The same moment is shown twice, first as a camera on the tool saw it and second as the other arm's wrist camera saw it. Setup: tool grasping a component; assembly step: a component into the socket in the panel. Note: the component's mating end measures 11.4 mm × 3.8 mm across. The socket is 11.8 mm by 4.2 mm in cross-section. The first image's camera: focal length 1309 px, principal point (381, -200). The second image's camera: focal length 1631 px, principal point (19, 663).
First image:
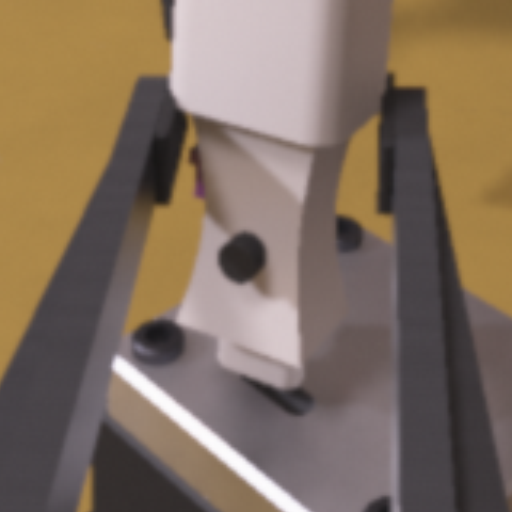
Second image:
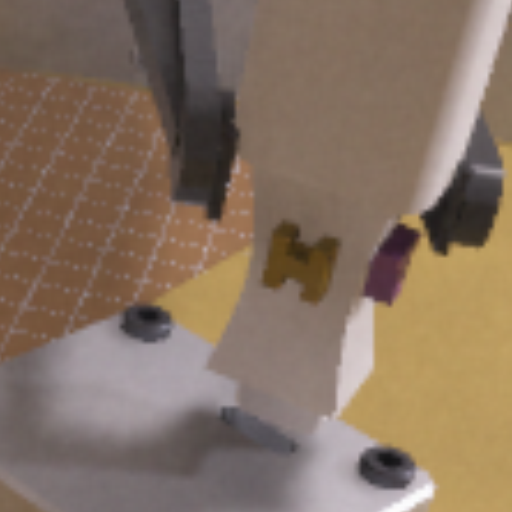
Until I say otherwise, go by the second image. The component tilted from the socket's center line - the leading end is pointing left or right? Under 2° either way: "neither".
neither
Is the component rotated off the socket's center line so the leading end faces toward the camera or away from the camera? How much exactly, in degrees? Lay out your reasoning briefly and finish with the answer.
Leading end at (277, 414)
50 mm back along its center line: (379, 22)
If it were straight, that would be at (383, 5)
The difference has a component of 15.2 px toward the camera
At about 3.42 px/mm, that's 15.2 / 3.42 = 4.4 mm
Its upper end leans asin(4.4 / 50) = 5° that way, so its leading end points away from the camera
Answer: away, 5°
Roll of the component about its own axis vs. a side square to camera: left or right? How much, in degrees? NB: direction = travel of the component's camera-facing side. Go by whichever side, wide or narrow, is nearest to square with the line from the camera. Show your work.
Across its leading end, its midline runs from (237, 398) to (317, 430)
Square to the camera, that would run from (234, 404) to (320, 424)
So it's rolled about 14° left
Answer: left, 14°
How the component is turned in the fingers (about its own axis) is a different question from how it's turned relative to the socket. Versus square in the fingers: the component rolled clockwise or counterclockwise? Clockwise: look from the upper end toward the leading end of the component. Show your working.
Across its leading end, its midline runs from (237, 398) to (317, 430)
Square in the fingers, that would run from (234, 409) to (320, 419)
So it's rolled about 25° clockwise
Answer: clockwise
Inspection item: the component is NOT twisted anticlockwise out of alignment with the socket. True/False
False
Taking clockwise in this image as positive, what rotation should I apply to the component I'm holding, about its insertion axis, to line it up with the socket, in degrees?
+17°
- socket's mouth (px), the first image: (276, 386)
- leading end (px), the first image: (260, 369)
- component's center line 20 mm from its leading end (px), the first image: (270, 220)
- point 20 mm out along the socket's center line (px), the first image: (283, 246)
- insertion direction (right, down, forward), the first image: [-0.06, 0.96, 0.29]
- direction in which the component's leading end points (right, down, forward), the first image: [-0.08, 0.98, 0.20]
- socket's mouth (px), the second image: (256, 430)
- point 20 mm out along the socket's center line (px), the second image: (292, 286)
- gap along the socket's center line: 2.5 mm
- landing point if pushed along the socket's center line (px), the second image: (272, 431)
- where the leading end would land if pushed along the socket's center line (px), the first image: (259, 386)
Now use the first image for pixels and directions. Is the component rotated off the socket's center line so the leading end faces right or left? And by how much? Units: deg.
left, 1°
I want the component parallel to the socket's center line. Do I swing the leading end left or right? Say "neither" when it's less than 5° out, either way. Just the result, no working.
neither
